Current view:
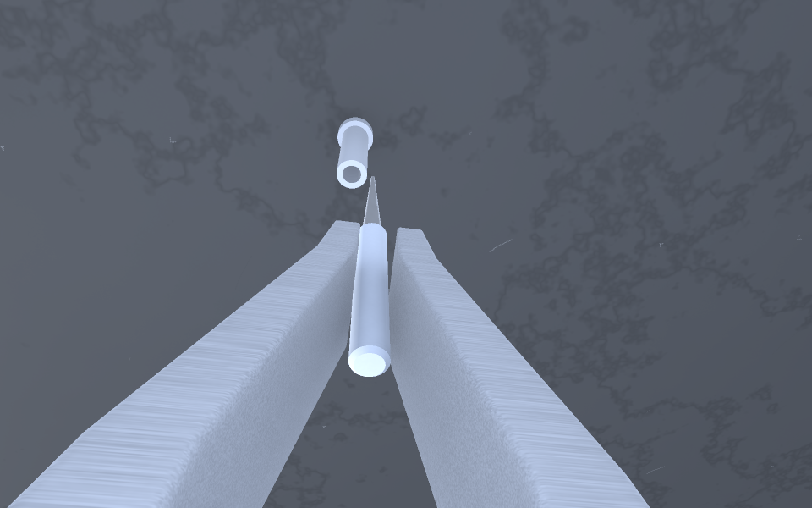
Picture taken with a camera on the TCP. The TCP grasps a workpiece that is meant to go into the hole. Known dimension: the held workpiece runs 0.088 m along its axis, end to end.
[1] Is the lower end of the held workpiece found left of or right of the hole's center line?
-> right
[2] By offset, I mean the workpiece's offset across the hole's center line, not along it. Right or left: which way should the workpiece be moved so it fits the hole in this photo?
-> left
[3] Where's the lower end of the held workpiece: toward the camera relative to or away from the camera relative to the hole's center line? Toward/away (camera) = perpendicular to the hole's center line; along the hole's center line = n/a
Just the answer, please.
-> toward
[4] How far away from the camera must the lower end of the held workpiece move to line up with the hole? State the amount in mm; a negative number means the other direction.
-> 3.0
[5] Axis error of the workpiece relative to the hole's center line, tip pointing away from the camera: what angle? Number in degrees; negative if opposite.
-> -1
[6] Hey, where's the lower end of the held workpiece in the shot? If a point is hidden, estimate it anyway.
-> (372,177)
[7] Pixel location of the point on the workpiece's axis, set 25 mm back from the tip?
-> (372,212)
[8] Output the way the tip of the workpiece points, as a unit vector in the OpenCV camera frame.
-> [-0.05, -0.53, 0.85]
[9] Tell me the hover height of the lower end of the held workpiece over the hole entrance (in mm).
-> 8.8
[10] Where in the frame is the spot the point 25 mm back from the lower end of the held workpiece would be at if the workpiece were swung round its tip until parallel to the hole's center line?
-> (372,210)
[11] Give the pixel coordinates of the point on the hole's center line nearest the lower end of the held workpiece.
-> (350,184)
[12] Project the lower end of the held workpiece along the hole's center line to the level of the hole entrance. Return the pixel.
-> (372,167)
